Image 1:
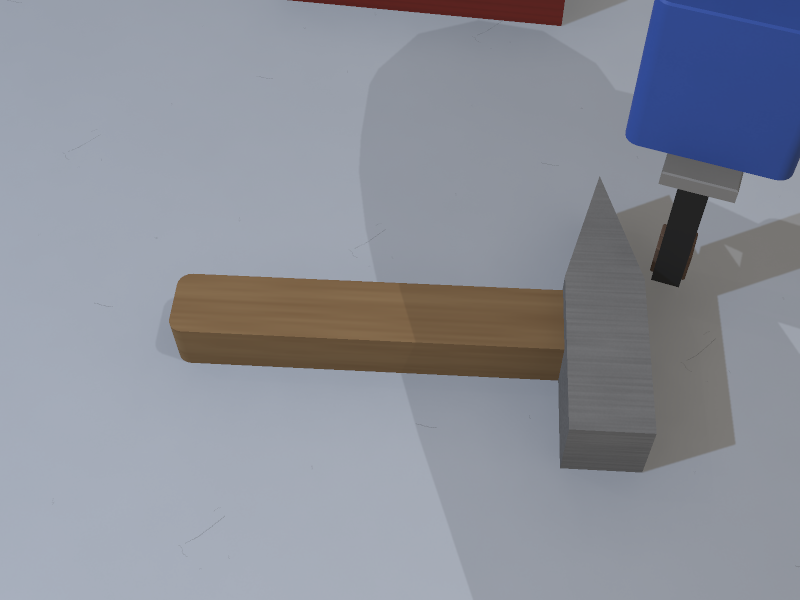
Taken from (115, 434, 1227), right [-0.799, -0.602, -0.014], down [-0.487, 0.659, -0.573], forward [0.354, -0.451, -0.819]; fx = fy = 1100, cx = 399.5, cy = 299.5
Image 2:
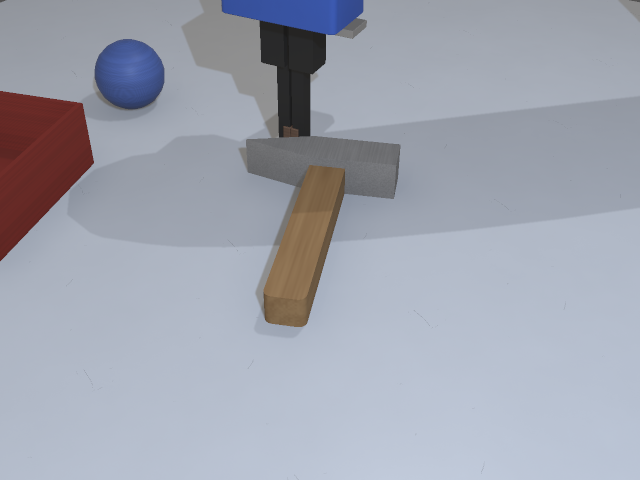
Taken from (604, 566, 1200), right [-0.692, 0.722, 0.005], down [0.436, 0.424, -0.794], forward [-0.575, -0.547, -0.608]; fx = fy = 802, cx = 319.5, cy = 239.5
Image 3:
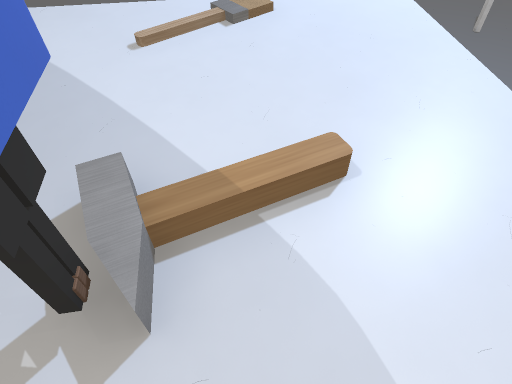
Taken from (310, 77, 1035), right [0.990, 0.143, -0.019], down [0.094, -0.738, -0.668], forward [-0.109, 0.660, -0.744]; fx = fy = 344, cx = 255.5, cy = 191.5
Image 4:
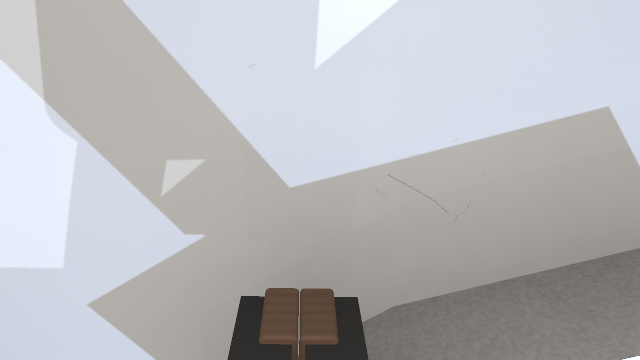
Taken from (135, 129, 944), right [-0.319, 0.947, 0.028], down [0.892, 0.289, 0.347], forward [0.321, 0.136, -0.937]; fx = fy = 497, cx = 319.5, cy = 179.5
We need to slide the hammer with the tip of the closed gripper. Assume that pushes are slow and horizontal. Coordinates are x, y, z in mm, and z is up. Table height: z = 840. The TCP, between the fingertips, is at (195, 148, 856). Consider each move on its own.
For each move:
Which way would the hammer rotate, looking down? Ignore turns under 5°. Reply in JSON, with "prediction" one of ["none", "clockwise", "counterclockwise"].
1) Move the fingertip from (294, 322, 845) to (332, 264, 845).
{"prediction": "clockwise"}
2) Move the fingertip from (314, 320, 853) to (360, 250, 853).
{"prediction": "clockwise"}
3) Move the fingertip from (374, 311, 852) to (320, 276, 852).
{"prediction": "none"}
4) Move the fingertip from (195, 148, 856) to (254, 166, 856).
{"prediction": "counterclockwise"}
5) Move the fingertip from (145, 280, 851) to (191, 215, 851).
{"prediction": "none"}
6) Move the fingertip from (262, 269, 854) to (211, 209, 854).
{"prediction": "clockwise"}
